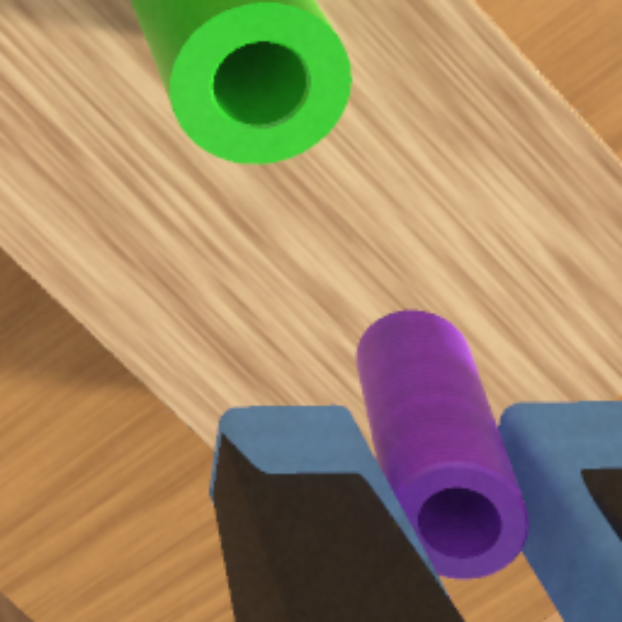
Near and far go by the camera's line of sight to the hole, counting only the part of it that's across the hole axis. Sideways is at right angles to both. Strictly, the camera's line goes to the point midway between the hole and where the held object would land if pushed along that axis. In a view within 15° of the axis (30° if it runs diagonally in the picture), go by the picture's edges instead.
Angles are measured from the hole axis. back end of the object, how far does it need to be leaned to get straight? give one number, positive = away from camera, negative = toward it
+11°

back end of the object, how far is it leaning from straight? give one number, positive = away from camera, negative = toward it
-11°

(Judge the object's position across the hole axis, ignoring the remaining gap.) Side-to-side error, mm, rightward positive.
0.7 mm

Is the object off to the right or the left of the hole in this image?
The right

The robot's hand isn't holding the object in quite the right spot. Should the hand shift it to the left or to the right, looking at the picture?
It should shift it to the left.

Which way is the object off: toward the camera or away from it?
Away from the camera, 7.8 mm.

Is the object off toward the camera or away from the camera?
away from the camera

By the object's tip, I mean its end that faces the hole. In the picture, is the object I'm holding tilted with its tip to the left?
No

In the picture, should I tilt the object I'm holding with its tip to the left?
Yes

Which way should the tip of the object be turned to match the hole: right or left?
Left
